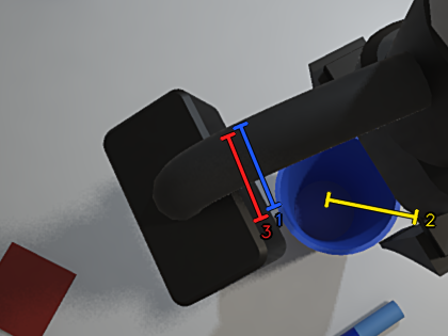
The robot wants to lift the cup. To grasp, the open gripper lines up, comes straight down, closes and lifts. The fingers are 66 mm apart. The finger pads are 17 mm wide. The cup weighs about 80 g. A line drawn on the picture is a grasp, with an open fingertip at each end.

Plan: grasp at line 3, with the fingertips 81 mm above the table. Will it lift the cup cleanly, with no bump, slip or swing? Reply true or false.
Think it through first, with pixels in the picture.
Open fingertips: (227, 136) and (261, 218)
Way in: clear.
Between the pads: nothing. They close 4 mm to the side of it.
Answer: false
